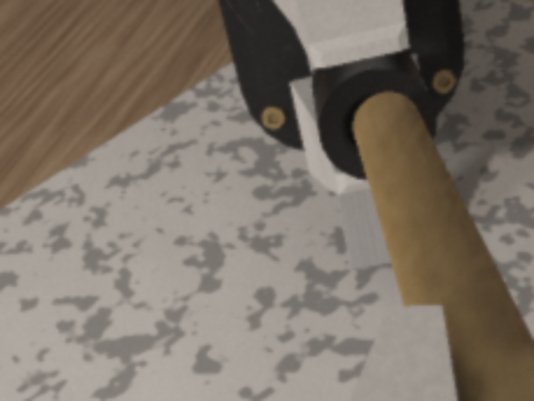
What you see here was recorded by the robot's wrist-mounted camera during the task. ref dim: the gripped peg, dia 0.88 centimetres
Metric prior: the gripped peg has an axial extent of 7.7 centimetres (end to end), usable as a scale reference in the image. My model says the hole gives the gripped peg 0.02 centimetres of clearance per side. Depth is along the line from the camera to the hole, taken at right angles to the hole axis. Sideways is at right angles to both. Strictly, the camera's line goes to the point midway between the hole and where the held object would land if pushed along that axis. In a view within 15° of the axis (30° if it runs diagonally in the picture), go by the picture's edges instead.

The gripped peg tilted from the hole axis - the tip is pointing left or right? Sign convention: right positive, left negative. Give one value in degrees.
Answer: -1
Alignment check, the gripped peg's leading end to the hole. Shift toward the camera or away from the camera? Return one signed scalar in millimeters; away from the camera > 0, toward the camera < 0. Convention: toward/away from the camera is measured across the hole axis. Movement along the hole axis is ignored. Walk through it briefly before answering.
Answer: Tip at (386, 124), hole at (377, 126)
Gap along the axis ≈ 10.7 mm
Pushed straight in, it lands at (377, 97)
Its miss has a component of 27.0 px toward the camera
Scale that way ≈ 6.6 px/mm
Offset = 27.0 / 6.6 = 4.1 mm
Final answer: 4.1
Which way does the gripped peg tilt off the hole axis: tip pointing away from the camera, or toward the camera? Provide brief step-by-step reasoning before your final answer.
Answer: If it were straight, the gripped peg would be seen about 22° from end-on
It's seen about 20° from end-on
Its tail end leans 22 - 20 = 2° toward the camera, so its tip points away from the camera
Final answer: away
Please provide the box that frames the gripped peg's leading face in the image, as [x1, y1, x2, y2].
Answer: [353, 92, 420, 156]
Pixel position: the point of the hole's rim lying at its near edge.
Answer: (368, 97)
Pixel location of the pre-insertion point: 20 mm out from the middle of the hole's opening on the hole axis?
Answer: (394, 183)
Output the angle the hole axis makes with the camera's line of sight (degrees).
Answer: 22
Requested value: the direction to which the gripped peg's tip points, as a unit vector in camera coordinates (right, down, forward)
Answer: [-0.01, -0.47, 0.88]
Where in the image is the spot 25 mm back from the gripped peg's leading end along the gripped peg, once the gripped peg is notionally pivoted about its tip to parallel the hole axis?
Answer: (413, 207)
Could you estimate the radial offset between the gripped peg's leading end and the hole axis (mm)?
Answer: 4.3
